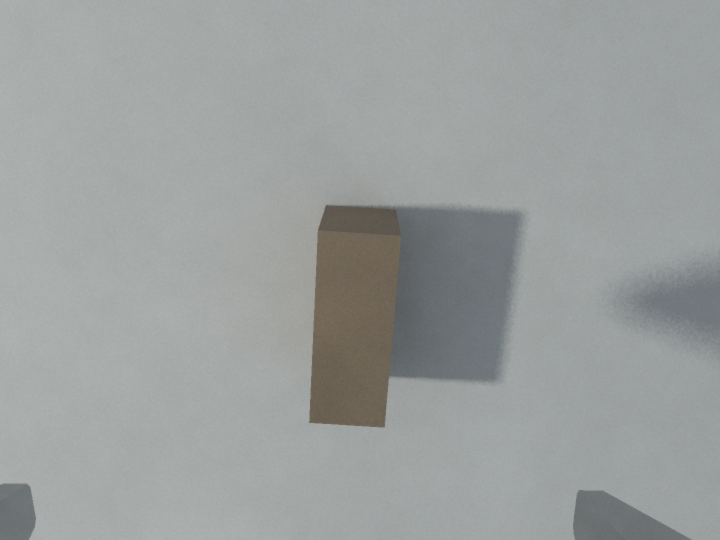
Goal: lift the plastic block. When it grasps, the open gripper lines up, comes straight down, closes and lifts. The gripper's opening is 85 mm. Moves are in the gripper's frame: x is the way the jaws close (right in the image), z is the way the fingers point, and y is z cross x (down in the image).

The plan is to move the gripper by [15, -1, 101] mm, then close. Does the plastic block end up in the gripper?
Yes.

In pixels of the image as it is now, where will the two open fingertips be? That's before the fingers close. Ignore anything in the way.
[245, 288] and [523, 291]
